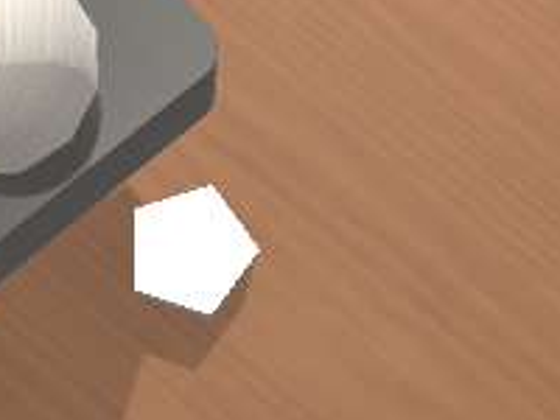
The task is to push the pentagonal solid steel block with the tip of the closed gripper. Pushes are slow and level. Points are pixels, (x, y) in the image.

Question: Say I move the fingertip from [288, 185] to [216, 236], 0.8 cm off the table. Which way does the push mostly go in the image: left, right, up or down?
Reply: left

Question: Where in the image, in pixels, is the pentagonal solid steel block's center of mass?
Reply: [190, 252]

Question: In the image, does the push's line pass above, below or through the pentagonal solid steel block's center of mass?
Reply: Through it

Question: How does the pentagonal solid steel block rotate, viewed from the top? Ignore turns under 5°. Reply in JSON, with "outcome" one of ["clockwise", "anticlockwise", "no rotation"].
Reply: {"outcome": "no rotation"}
